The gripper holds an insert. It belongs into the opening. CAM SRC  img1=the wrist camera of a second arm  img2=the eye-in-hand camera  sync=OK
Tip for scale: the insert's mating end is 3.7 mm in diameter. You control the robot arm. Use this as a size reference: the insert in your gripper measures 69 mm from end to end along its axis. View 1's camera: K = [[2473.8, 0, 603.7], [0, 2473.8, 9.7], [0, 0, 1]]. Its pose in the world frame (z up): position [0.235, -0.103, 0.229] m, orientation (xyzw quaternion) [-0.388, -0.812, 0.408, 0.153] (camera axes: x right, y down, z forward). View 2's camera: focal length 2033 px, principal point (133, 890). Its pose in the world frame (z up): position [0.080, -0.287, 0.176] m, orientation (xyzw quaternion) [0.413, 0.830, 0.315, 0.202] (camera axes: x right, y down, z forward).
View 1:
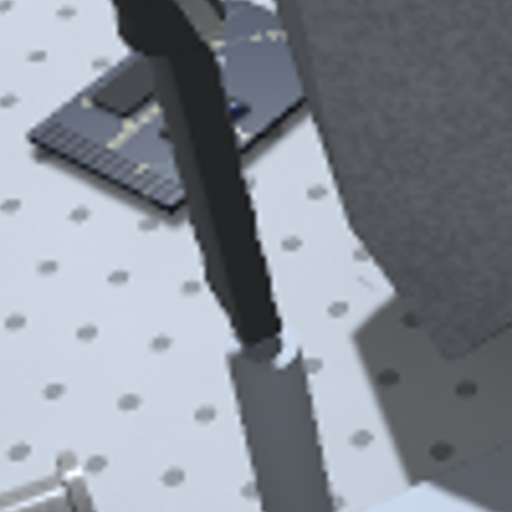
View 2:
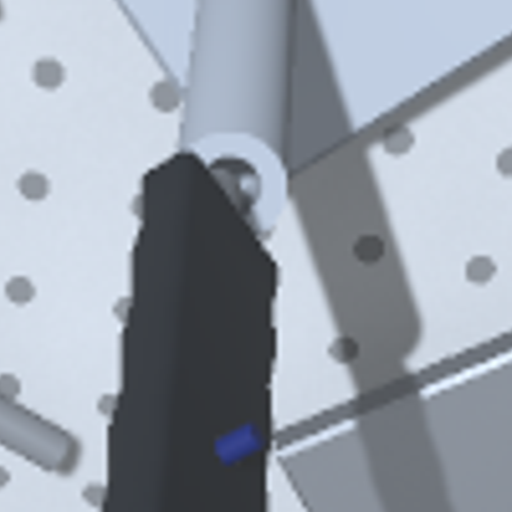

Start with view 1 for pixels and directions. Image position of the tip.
(251, 332)
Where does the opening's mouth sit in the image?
(262, 346)
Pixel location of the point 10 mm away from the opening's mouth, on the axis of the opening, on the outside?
(247, 277)
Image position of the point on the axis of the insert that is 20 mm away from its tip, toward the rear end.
(217, 200)
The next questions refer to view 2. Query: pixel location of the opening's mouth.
(229, 188)
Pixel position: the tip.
(214, 192)
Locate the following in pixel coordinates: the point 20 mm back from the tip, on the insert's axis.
(200, 365)
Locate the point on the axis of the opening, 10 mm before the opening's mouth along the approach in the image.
(223, 258)
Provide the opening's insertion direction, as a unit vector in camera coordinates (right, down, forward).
[0.07, -0.69, 0.72]
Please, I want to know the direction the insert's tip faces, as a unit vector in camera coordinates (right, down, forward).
[0.07, -0.74, 0.66]
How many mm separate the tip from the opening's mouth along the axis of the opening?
1.6 mm
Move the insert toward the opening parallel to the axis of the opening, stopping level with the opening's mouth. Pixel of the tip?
(215, 182)
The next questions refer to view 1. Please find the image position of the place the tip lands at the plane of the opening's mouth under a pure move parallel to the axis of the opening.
(254, 343)
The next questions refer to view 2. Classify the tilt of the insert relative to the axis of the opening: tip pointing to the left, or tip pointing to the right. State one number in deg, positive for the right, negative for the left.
-1
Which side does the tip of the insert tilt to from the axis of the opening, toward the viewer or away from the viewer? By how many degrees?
Toward, 4°
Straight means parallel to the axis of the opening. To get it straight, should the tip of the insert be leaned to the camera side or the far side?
Lean it 4° to the far side.
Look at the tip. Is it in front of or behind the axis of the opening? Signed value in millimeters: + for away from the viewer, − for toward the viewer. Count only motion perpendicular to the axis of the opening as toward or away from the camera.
-0.3
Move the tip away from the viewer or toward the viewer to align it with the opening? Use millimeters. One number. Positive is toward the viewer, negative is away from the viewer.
-0.3
